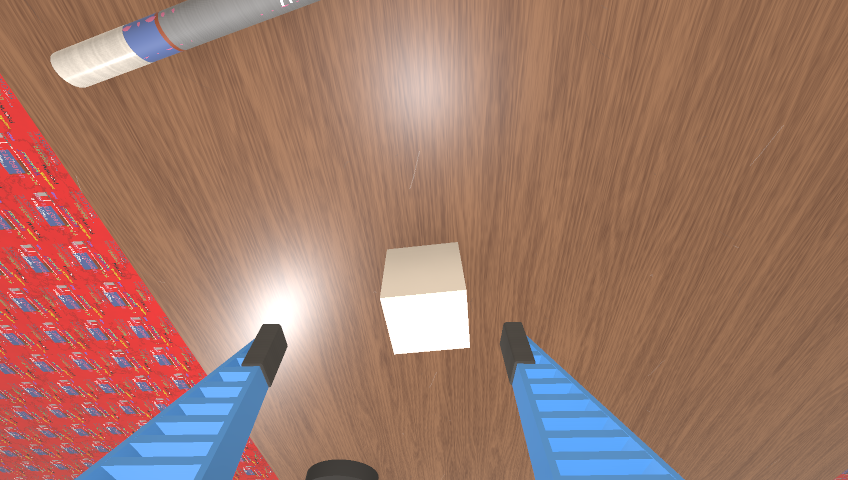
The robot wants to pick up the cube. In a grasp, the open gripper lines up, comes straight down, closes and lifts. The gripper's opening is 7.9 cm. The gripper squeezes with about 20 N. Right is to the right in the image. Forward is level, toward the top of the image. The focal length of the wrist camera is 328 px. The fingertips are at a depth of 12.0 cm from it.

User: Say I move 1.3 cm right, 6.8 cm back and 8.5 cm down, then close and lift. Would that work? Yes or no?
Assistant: Yes

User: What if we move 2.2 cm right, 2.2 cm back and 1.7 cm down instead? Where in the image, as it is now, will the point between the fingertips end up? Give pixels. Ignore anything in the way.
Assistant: [448, 337]

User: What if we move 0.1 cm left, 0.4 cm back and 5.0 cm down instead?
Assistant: [397, 262]

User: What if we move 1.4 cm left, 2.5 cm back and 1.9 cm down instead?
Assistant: [368, 338]

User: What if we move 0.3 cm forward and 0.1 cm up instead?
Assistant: [392, 331]
